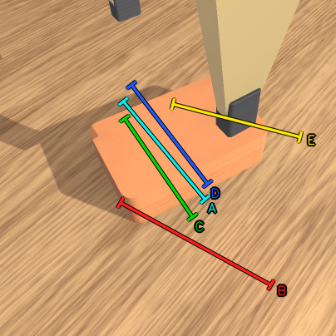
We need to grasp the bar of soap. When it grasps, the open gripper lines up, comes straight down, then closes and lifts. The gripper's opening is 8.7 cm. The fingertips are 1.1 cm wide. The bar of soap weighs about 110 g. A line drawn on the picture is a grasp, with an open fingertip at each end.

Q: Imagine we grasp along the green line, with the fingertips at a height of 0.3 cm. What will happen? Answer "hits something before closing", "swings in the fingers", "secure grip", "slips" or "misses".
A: secure grip
